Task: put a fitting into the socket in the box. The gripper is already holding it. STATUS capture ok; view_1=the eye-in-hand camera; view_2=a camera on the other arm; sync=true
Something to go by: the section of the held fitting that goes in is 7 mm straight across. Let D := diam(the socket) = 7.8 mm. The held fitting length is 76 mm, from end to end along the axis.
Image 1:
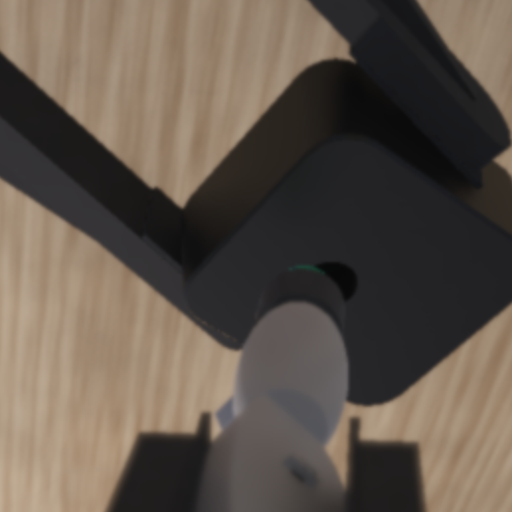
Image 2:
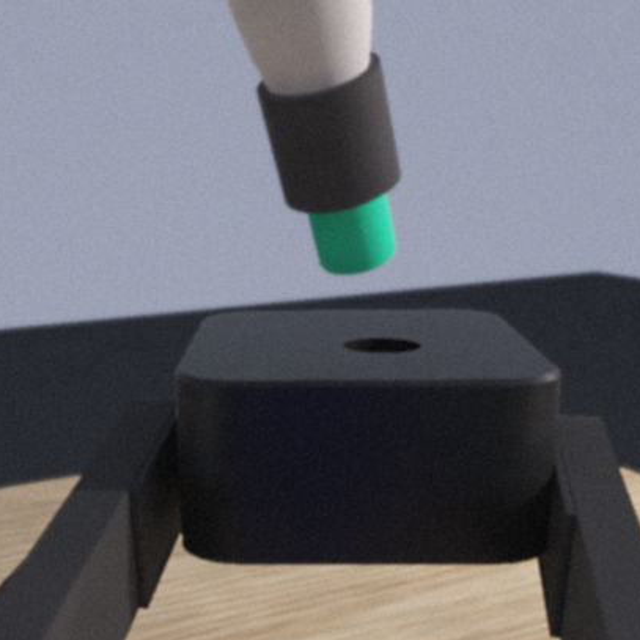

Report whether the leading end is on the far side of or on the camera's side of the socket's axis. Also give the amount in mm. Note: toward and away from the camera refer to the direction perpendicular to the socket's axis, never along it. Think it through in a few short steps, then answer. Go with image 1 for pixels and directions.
Image 1: leading end at (303, 292), socket at (328, 285)
Image 2: leading end at (357, 256), socket at (381, 345)
Let g be the gap along the axis, d the offset away from image 1's camera, and s the offset to the right in image 1
s ≈ -3.2 mm
In image 1 it looks 0.4 mm out along the axis: 0.65 g + 0.76 d + 0.01 s = 0.4
In image 2 it looks 7.9 mm out along the axis: 0.98 g + 0.15 d + 0.12 s = 7.9
Solving: g = 9.6 mm, d = -7.7 mm
Final answer: 7.7 mm to the camera's side
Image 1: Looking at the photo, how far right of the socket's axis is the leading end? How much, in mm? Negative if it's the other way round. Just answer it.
-3.2
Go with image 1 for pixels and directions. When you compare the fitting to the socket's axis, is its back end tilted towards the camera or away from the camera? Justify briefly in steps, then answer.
If it were straight, the fitting would be seen about 41° from end-on
It's seen about 18° from end-on
Its back end leans 41 - 18 = 23° towards the camera, so its leading end points away from the camera
Final answer: Towards
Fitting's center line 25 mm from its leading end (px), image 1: (293, 364)
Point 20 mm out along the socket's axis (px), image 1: (342, 392)
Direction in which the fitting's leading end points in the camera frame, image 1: [0.14, -0.46, 0.87]
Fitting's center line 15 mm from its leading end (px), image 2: (321, 93)
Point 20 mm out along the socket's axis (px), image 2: (386, 135)
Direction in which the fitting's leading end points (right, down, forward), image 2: [0.25, 0.77, 0.59]
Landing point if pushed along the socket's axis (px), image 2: (356, 361)
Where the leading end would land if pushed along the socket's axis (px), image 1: (298, 242)
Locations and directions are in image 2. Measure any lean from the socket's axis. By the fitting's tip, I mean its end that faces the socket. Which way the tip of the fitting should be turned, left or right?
It should be turned to the left.
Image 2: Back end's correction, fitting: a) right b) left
a
